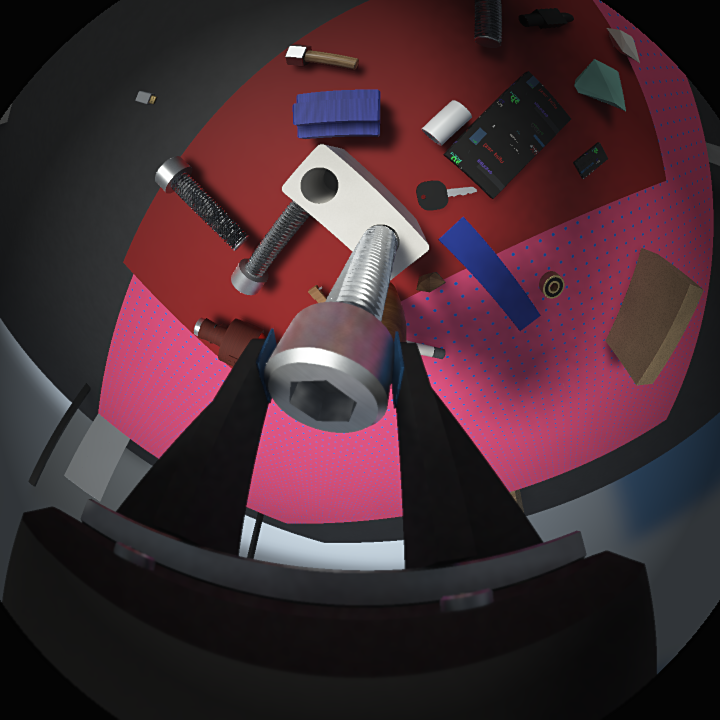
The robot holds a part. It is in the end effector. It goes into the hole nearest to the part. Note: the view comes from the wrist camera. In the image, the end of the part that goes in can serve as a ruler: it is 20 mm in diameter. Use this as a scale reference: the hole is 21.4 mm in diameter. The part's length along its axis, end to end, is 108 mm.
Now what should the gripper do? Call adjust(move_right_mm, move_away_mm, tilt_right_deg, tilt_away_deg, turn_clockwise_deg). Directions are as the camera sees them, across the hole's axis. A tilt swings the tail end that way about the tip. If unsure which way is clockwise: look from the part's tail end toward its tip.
adjust(0.7, 2.4, 6, -3, 0)
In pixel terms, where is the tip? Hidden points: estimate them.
[379, 241]
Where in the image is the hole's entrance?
[380, 241]
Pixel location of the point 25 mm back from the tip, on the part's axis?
[373, 258]
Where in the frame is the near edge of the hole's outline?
[382, 224]
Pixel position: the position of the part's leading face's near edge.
[380, 226]
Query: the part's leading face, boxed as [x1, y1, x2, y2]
[363, 226, 396, 256]
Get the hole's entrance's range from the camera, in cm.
16.0 cm
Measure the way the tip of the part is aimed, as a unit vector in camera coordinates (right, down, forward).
[0.18, -0.69, 0.70]
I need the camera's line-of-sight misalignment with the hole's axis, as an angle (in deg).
17°
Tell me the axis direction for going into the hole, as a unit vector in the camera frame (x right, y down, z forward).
[0.08, -0.67, 0.73]
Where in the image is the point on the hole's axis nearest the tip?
[380, 245]
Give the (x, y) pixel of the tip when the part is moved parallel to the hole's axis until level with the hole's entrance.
[380, 237]
